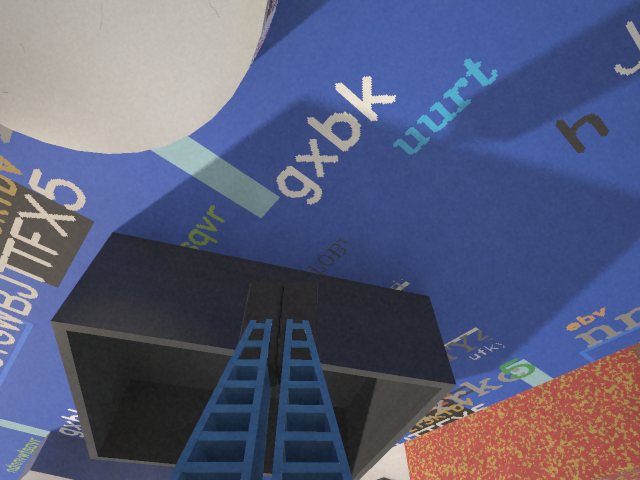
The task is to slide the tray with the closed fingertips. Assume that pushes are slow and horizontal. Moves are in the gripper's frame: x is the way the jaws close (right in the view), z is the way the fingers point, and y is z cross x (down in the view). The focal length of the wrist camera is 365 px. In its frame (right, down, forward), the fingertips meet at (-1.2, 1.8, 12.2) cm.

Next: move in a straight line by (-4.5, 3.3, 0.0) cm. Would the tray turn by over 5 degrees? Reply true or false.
true

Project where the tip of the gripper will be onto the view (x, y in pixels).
(171, 349)

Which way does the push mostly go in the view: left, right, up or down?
left

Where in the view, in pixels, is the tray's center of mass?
(256, 367)

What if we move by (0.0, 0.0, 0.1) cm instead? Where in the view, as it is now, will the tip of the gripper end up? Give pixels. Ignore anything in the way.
(284, 293)

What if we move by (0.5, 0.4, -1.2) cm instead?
(296, 330)

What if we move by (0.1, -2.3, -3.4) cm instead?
(273, 340)

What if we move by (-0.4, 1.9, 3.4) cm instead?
(281, 265)

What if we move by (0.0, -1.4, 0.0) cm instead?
(282, 265)

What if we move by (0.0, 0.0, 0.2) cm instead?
(284, 290)

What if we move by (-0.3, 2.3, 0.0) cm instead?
(278, 335)
